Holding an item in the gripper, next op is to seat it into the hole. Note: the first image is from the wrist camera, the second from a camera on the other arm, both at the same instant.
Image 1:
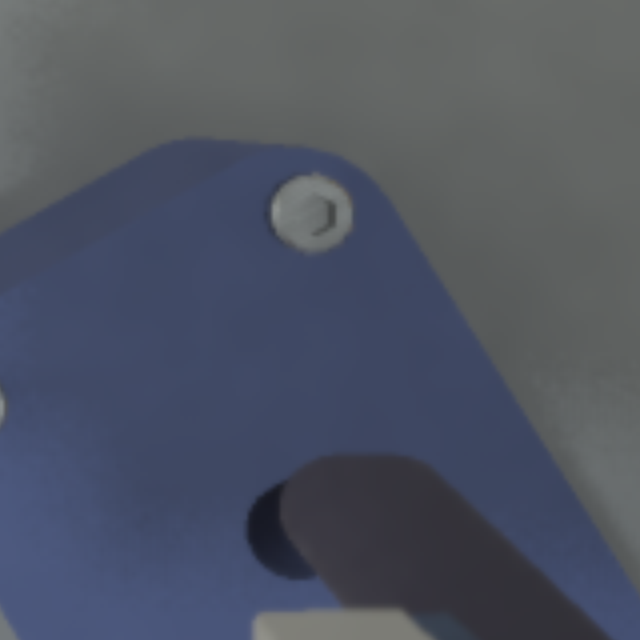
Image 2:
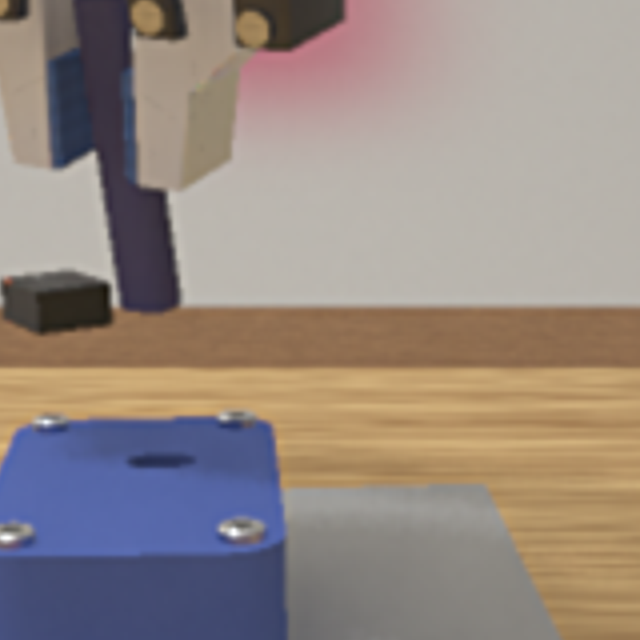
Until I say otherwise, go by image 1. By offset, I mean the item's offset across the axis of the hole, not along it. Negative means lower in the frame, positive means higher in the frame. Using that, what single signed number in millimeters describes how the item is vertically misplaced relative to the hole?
+6.6 mm
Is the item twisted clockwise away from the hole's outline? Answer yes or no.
Yes
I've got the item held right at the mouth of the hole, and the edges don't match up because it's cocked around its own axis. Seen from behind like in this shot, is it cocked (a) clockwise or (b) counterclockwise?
a
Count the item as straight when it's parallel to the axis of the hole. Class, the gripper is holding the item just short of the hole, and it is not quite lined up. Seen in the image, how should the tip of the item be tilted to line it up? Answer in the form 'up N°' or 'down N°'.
down 12°
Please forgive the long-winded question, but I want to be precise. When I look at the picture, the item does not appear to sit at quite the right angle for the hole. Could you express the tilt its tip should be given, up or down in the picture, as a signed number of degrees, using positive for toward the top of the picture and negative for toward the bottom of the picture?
-12°
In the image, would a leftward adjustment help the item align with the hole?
No
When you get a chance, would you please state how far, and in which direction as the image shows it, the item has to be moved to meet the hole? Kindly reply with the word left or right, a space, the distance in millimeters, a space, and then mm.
right 5.0 mm
